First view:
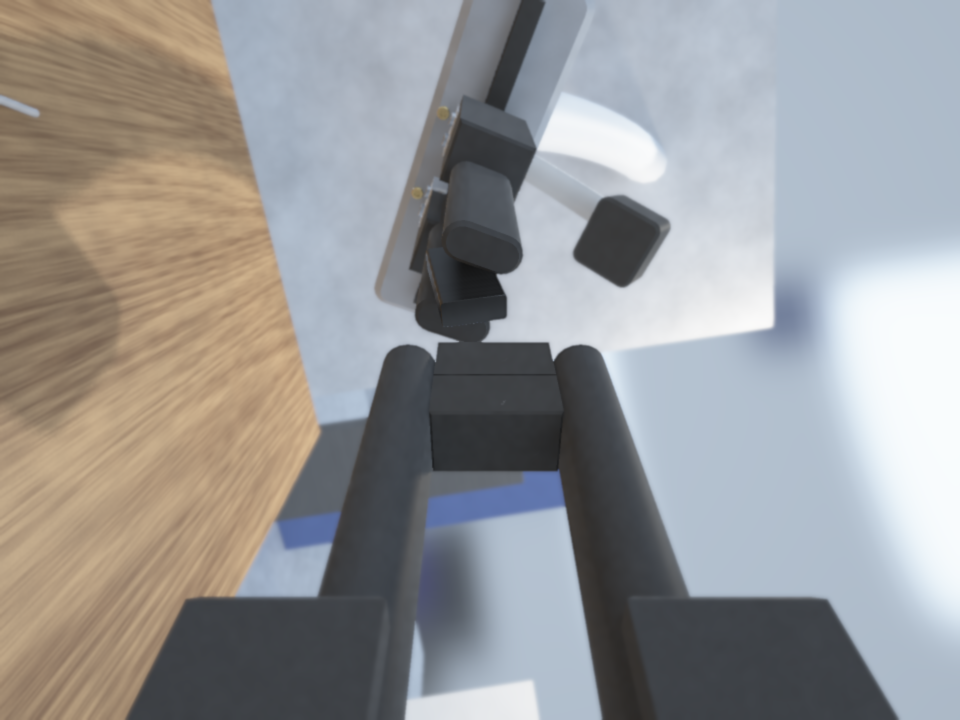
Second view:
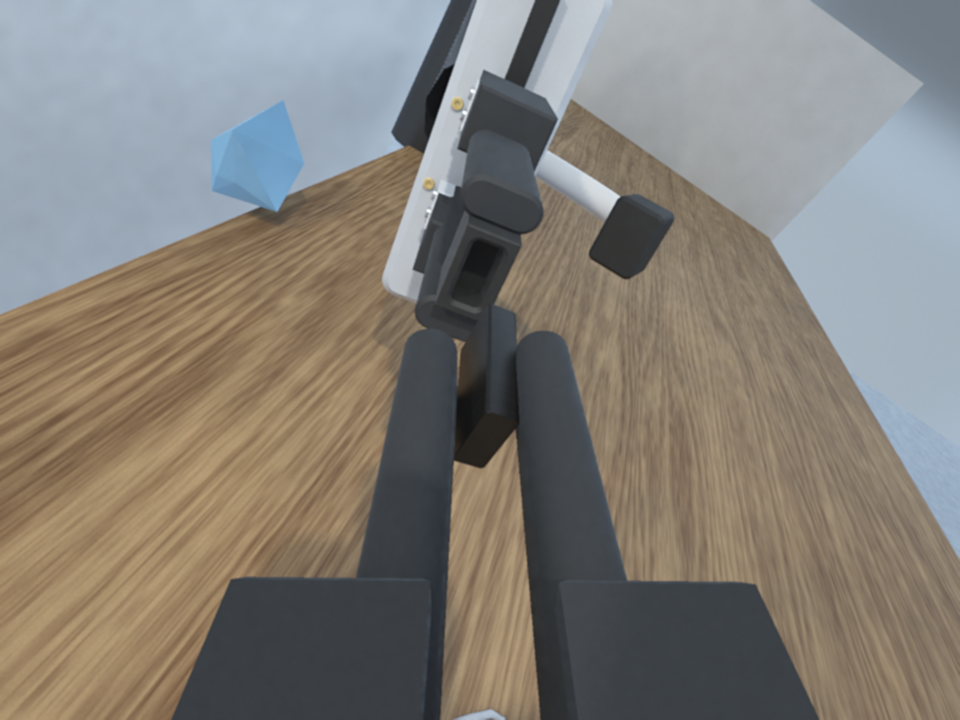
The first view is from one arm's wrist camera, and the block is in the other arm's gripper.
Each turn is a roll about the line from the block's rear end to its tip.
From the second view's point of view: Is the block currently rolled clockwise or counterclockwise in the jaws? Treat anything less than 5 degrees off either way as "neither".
clockwise

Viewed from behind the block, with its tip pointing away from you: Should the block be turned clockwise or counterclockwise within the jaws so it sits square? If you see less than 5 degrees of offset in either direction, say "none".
counterclockwise
